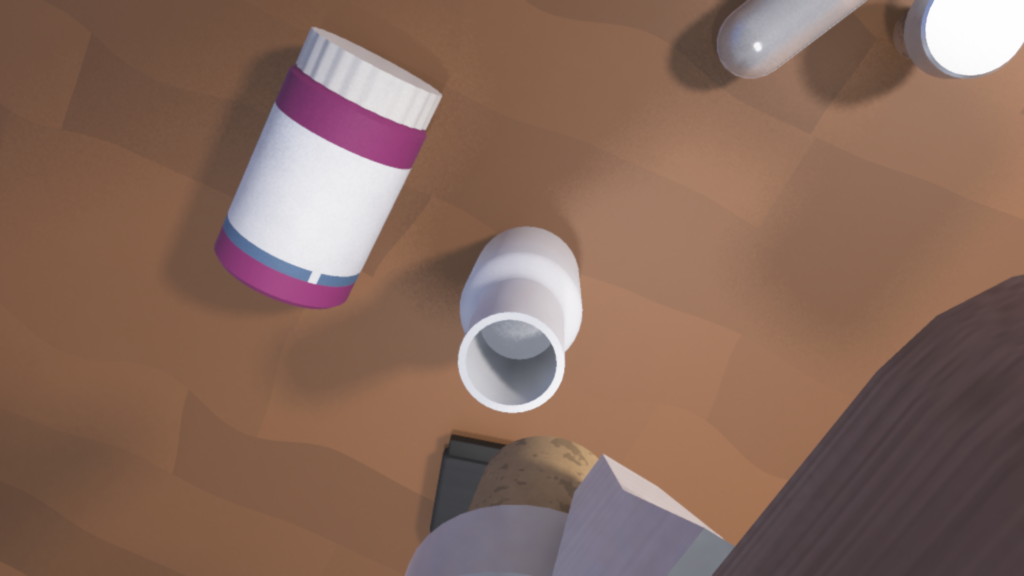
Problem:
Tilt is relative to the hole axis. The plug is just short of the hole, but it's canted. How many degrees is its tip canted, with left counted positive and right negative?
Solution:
-4°

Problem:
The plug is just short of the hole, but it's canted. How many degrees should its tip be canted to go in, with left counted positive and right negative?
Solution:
+4°

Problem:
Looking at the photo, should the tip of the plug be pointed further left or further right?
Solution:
It should be pointed further left.

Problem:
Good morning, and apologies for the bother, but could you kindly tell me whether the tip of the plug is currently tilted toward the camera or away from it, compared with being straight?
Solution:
Toward

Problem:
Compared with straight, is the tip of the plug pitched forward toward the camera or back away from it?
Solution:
The tip is pitched forward toward the camera.

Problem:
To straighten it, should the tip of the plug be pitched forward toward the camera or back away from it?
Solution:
The tip should be pitched back away from the camera.

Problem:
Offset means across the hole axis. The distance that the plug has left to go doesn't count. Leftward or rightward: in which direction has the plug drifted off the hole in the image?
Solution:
Rightward

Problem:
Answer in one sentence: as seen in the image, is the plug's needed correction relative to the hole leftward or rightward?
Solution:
Its needed correction is leftward.

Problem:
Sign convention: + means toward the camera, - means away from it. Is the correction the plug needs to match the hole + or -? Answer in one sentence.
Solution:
The correction is -.
